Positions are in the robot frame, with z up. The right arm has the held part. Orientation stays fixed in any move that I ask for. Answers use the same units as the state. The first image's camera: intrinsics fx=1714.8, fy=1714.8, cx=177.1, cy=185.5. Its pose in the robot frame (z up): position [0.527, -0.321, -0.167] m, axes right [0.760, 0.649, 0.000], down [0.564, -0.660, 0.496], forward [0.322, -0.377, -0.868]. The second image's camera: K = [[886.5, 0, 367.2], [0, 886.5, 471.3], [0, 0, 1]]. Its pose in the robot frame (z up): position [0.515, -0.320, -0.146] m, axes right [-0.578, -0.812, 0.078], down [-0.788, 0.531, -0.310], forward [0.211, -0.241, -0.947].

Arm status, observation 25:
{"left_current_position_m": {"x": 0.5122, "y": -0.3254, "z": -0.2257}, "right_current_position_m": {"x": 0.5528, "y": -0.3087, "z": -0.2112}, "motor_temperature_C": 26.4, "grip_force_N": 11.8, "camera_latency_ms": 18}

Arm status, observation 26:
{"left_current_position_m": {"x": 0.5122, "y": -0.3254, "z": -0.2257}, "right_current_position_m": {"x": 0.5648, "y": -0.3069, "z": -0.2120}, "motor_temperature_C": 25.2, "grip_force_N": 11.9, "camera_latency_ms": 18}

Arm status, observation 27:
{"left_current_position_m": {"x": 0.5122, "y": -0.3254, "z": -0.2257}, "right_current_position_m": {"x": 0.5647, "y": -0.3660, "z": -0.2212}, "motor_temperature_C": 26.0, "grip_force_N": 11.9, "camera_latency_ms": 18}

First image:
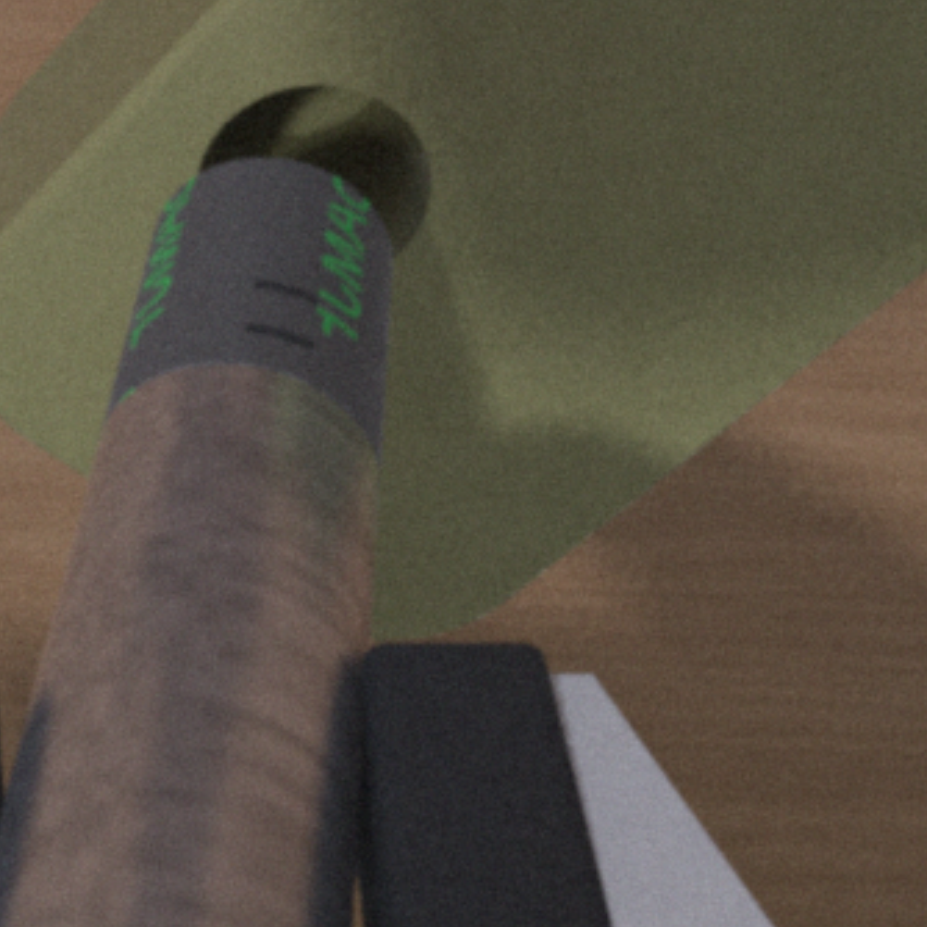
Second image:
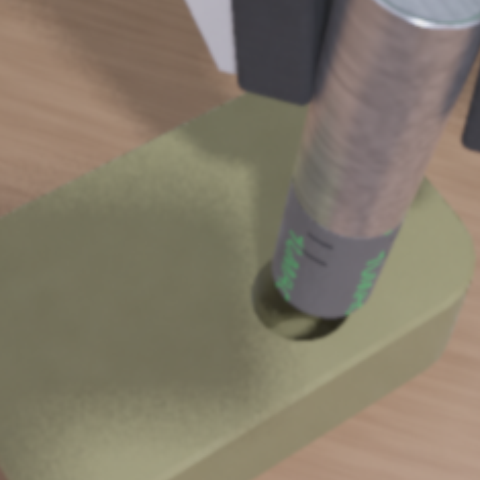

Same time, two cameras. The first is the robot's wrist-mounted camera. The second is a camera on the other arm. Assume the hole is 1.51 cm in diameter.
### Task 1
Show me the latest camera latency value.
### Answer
18 ms
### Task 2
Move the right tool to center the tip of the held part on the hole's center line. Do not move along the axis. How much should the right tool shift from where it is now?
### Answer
{"x": 0.0030, "y": 0.0013, "z": 0.0000}
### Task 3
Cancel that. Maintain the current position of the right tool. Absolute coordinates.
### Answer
{"x": 0.5647, "y": -0.3660, "z": -0.2212}
